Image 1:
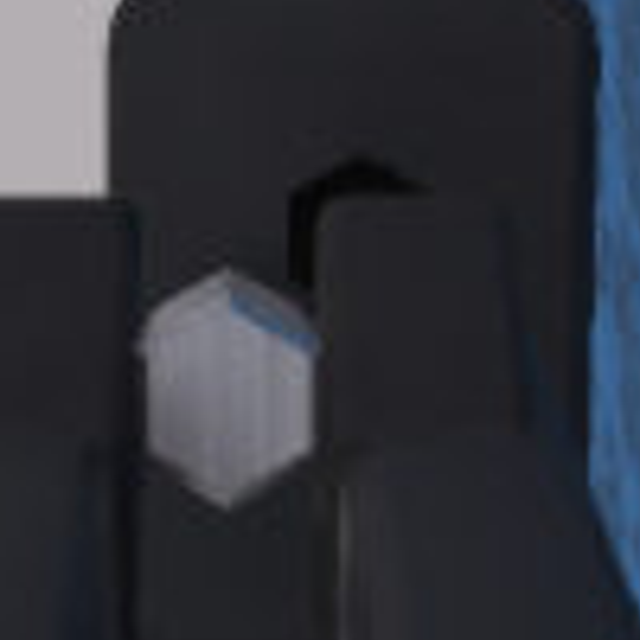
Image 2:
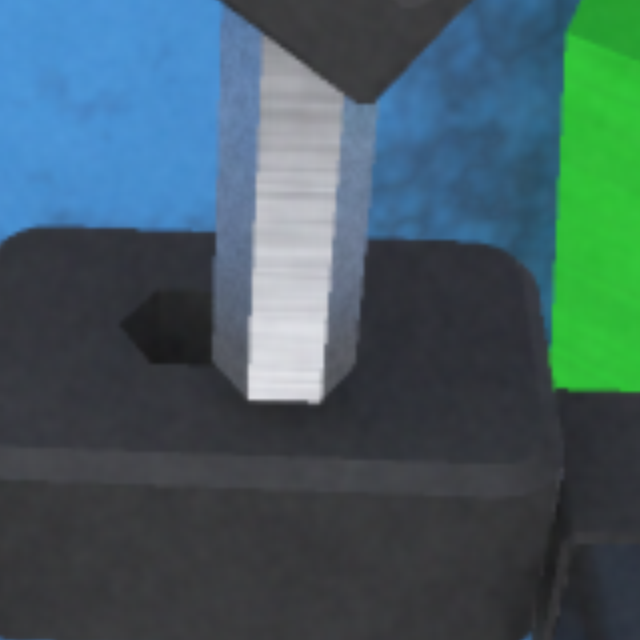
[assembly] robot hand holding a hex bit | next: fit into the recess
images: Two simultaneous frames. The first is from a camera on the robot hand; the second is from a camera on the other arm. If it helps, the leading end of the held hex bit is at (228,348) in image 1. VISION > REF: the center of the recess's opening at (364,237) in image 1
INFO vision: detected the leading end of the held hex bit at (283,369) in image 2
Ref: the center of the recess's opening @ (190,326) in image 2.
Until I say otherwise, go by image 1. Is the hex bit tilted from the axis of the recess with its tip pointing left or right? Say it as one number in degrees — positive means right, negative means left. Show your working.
Tip at (228,348)
30 mm back along its center line: (228,384)
If it were straight, that would be at (218,380)
The difference has a component of 9.6 px right
At about 21.94 px/mm, that's 9.6 / 21.94 = 0.4 mm
Its rear end leans asin(0.4 / 30) = 1° that way, so its tip points left
Final answer: -1
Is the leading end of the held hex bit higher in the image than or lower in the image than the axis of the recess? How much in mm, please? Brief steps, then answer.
Tip at (228,348), recess at (364,237)
Gap along the axis ≈ 2.4 mm
Pushed straight in, it lands at (229,346)
Its miss has a component of 108.6 px down in the image
Scale that way ≈ 17.68 px/mm
Offset = 108.6 / 17.68 = 6.1 mm
Final answer: 6.1 mm lower
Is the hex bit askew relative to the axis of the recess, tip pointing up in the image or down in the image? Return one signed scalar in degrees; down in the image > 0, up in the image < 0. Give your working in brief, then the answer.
Tip at (228,348)
30 mm back along its center line: (228,384)
If it were straight, that would be at (218,380)
The difference has a component of 4.6 px down in the image
At about 21.91 px/mm, that's 4.6 / 21.91 = 0.2 mm
Its rear end leans asin(0.2 / 30) = 0° that way
Final answer: 0
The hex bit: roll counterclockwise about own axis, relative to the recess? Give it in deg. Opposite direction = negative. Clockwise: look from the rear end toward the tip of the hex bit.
+1
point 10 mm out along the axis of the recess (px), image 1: (370,239)
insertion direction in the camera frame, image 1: [0.02, -0.06, 1.00]
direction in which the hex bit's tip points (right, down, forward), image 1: [0.00, -0.07, 1.00]
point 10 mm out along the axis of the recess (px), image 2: (191,200)
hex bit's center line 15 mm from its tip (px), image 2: (295,162)
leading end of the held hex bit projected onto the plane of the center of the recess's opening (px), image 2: (281,398)
